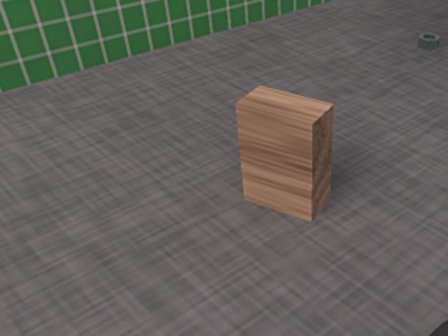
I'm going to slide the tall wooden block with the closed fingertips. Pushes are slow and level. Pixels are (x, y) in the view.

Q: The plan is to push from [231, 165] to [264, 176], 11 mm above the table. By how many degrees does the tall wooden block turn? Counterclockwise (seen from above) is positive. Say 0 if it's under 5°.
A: 0
